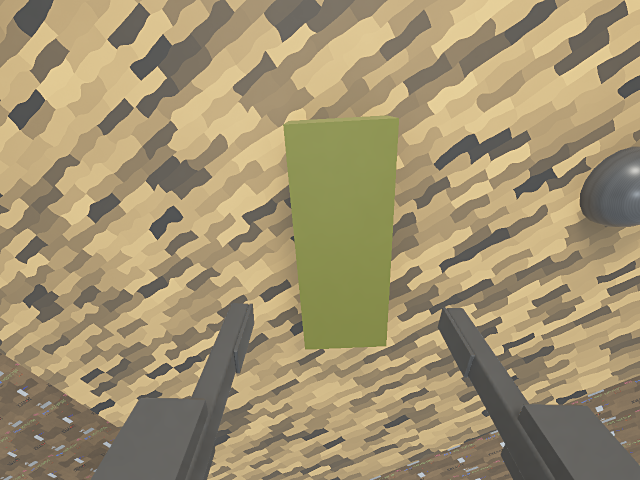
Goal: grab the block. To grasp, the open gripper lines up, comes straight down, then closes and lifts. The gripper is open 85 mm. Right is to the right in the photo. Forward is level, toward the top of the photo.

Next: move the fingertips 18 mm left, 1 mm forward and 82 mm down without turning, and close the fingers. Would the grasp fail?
Yes

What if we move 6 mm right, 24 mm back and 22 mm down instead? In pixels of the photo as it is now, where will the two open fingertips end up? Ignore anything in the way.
[275, 322] and [428, 325]

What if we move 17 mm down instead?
[260, 291] and [427, 295]

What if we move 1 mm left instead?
[250, 313] and [436, 317]

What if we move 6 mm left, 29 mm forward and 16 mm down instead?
[241, 241] and [424, 245]

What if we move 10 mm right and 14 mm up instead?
[271, 335] and [475, 339]

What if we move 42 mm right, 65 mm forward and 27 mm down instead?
[346, 155] and [535, 161]

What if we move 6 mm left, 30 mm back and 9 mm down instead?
[250, 347] and [412, 350]

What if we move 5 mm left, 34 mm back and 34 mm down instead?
[262, 321] and [402, 324]
